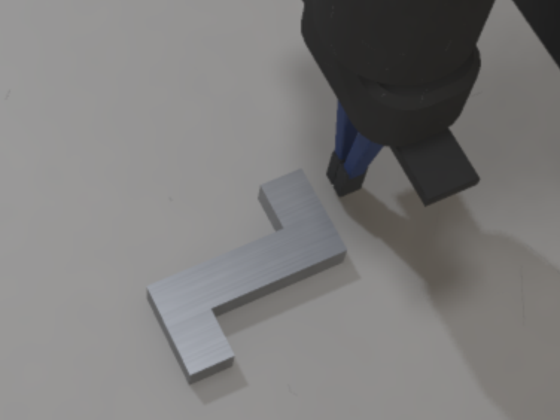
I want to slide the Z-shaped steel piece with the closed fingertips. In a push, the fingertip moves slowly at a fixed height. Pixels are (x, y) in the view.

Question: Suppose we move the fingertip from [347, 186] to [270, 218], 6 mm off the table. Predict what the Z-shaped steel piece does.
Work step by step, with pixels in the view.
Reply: In the view, it goes mostly left.
The center of mass is at [246, 274].
The push's line passes above the center of mass.
Pushing left, above the center of mass, turns it counterclockwise.
Answer: It slides, and turns counterclockwise by about 10° (seen from above).
